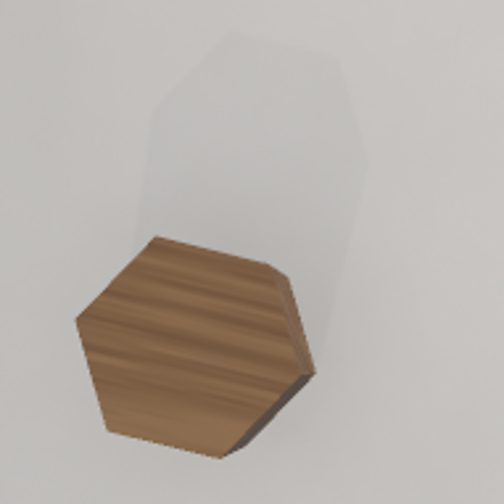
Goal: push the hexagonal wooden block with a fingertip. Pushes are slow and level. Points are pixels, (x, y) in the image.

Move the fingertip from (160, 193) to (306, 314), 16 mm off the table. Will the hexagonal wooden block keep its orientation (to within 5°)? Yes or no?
No
